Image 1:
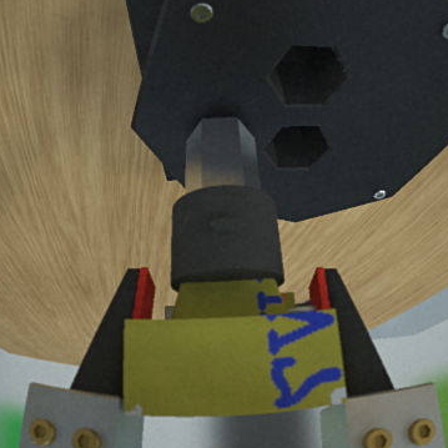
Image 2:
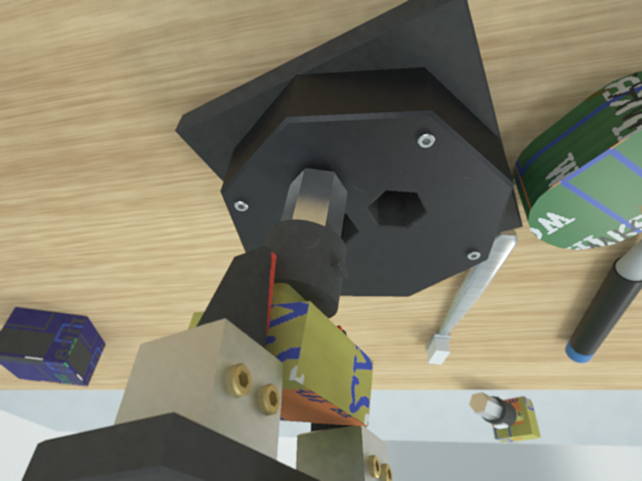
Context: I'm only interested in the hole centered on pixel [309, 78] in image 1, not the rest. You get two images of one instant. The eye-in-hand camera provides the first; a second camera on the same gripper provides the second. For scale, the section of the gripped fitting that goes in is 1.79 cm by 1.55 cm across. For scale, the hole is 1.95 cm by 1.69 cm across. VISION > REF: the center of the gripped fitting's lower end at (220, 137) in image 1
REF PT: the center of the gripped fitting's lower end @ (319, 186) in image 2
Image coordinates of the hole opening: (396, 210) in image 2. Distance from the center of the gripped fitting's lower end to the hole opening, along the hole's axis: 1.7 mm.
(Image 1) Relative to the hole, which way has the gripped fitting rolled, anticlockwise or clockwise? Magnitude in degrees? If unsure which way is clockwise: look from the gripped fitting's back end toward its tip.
clockwise, 1.1°
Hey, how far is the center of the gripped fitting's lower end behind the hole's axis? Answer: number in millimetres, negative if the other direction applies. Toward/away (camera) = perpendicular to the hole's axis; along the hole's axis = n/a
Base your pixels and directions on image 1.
13.8
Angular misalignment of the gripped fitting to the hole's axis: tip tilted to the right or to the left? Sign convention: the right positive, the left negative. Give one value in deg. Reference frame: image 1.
-0.6
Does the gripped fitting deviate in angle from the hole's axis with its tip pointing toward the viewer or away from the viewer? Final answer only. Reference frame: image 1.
toward
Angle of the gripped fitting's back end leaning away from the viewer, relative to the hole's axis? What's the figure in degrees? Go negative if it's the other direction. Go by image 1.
6.1
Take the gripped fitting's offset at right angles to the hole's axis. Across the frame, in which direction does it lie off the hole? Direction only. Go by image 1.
left
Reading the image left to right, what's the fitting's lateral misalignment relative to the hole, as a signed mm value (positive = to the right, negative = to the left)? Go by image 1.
-24.1 mm
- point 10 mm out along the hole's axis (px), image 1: (317, 103)
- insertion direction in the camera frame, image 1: [-0.03, -0.81, 0.58]
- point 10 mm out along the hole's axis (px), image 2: (397, 233)
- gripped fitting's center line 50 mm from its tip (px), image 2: (287, 339)
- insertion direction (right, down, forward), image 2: [0.07, -0.78, 0.62]
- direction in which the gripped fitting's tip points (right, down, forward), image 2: [0.15, -0.81, 0.56]
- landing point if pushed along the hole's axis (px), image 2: (319, 182)
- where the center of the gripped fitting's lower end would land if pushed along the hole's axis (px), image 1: (220, 132)
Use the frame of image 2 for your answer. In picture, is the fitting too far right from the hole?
No
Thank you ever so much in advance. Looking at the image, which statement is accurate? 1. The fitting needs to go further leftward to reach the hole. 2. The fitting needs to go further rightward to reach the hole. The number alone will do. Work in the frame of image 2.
2
